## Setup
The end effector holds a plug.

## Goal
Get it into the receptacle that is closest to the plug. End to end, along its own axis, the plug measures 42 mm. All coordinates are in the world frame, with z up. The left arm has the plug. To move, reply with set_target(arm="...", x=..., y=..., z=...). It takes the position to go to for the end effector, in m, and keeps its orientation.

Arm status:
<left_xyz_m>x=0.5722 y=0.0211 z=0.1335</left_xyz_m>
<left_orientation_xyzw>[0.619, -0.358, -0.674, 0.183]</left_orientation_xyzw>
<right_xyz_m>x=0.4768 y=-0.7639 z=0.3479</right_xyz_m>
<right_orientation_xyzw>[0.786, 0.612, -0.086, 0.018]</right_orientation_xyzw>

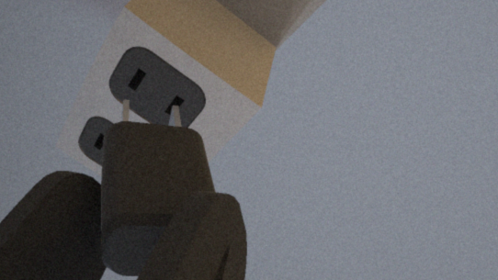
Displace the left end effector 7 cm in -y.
set_target(arm="left", x=0.5722, y=-0.0489, z=0.1335)
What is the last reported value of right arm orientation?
[0.786, 0.612, -0.086, 0.018]
